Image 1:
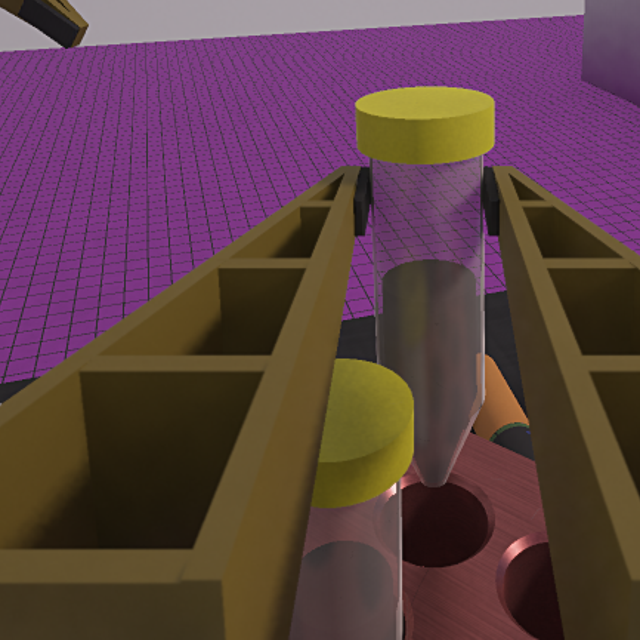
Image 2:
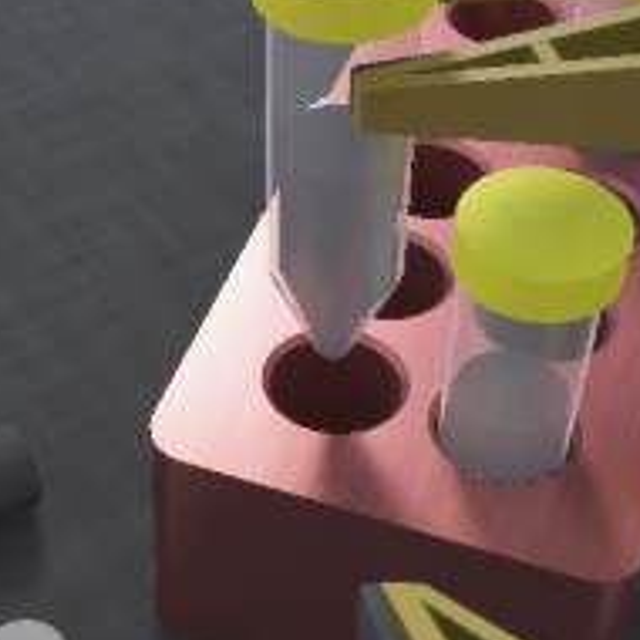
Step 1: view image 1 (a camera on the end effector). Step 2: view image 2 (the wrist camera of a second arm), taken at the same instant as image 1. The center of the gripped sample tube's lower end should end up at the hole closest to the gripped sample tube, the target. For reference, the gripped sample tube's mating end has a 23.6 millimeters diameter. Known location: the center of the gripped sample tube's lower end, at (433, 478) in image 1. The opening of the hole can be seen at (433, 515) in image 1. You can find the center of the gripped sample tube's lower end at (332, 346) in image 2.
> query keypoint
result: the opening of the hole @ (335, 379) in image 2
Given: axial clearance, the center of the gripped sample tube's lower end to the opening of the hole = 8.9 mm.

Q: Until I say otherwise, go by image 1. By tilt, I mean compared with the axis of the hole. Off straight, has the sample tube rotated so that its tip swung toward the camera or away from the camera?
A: Toward the camera
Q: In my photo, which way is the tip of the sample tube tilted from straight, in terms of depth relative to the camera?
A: Toward the camera
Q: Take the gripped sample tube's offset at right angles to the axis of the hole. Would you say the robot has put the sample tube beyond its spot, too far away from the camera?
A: Yes
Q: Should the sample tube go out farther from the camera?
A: No
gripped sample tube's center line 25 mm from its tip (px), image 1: (431, 378)
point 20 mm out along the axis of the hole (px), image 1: (433, 439)
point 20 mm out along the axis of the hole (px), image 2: (342, 301)
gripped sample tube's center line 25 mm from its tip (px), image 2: (335, 247)
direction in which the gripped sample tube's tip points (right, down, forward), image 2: [0.06, 0.67, 0.74]
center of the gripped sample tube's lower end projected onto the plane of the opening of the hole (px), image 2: (329, 380)
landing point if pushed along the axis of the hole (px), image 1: (433, 511)
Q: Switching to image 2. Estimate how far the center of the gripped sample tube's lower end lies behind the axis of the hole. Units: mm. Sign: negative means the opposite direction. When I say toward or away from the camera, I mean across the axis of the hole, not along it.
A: -0.4
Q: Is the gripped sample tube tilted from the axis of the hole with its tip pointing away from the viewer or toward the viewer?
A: away
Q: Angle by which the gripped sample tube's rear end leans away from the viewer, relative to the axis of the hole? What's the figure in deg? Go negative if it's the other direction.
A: -2
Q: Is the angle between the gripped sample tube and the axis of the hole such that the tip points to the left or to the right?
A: right
